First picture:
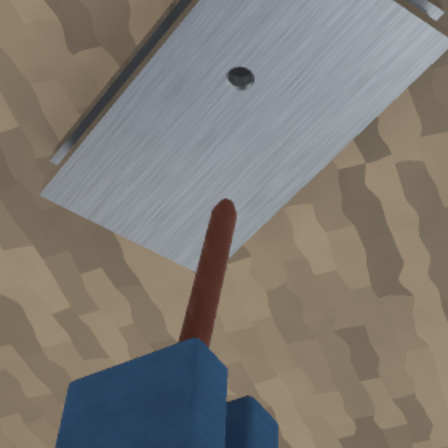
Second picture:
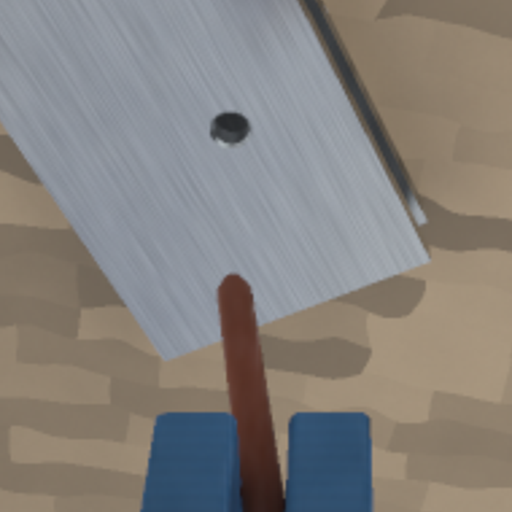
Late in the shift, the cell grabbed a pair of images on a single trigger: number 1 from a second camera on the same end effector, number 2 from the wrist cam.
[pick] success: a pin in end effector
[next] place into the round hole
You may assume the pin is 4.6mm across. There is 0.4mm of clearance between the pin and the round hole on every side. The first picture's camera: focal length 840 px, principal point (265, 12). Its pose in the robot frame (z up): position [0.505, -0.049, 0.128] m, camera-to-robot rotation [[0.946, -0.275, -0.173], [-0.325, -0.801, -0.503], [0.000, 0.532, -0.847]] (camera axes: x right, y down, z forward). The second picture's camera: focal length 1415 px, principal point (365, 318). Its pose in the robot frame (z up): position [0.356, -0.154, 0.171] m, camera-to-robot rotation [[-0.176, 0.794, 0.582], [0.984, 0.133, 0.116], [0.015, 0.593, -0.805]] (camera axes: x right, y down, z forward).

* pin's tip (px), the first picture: (226, 204)
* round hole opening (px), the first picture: (239, 78)
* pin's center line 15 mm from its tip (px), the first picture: (212, 264)
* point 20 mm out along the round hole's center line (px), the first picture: (237, 138)
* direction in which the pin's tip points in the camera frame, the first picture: [0.11, -0.45, 0.89]
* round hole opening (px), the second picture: (230, 130)
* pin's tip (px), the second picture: (232, 282)
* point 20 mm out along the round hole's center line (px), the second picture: (222, 198)
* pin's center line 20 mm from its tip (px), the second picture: (244, 369)
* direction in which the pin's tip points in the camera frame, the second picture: [-0.15, -0.54, 0.83]
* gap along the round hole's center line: 41.0 mm
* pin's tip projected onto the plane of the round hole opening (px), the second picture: (249, 130)
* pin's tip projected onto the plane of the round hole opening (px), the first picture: (233, 69)
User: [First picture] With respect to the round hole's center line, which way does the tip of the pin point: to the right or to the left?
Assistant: right
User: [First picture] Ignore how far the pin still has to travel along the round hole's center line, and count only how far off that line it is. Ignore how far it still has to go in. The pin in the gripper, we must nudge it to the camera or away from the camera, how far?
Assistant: Away from the camera, 2.4 mm.
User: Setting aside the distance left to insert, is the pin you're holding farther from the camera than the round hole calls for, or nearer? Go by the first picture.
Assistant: Nearer
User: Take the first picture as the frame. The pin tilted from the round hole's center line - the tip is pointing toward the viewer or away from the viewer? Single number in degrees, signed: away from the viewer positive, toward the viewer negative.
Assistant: +5
